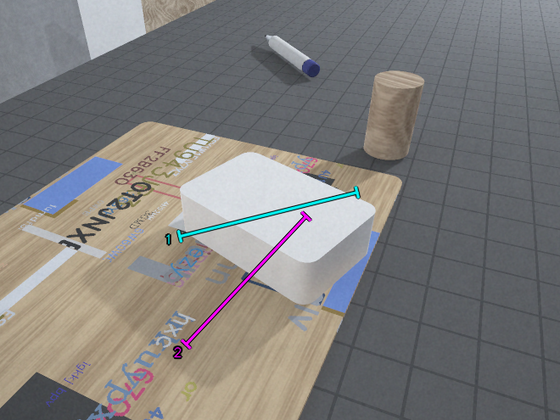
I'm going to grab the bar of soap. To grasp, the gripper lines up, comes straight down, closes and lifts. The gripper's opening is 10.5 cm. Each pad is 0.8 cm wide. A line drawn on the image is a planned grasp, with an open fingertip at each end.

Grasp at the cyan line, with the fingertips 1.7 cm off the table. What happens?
It's held firmly, and lifts cleanly.
